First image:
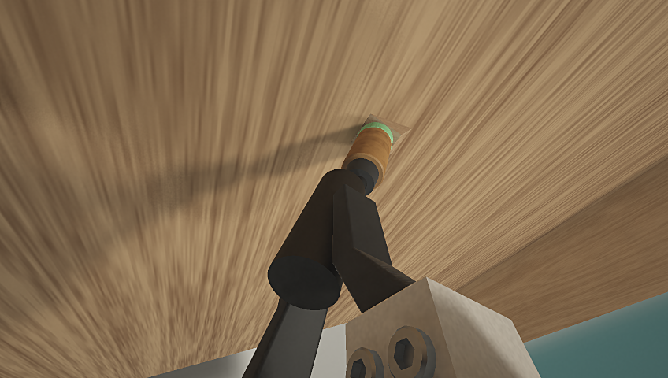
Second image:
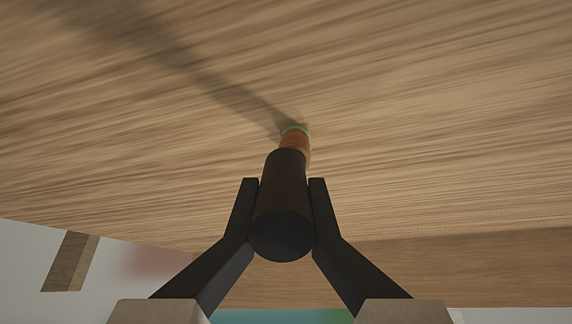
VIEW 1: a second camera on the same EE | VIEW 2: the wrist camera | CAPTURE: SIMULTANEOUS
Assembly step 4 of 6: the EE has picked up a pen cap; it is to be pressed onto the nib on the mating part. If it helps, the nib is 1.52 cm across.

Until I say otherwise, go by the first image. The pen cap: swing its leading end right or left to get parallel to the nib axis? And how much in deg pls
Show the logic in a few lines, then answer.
Leading end at [341, 189]
30 mm back along its center line: [322, 236]
If it were straight, that would be at [318, 239]
The difference has a component of 2.7 px right
At about 3.2 px/mm, that's 2.7 / 3.2 = 0.8 mm
Its back end leans asin(0.8 / 30) = 2° that way, so its leading end points left
=> Right, 2 deg
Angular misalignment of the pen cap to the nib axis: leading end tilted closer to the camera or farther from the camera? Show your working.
If it were straight, the pen cap would be seen about 35° from end-on
It's seen about 32° from end-on
Its back end leans 35 - 32 = 3° closer to the camera, so its leading end points farther from the camera
=> Farther
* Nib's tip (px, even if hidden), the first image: [355, 190]
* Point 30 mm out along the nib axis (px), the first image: [335, 241]
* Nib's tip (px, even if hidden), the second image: [291, 173]
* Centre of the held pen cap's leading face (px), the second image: [284, 165]
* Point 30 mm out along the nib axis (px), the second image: [286, 209]
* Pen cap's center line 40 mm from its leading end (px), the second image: [282, 217]
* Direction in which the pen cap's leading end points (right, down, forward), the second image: [0.00, -0.38, 0.92]
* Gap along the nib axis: 0.8 mm
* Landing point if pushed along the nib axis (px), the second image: [284, 165]
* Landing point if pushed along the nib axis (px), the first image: [342, 188]
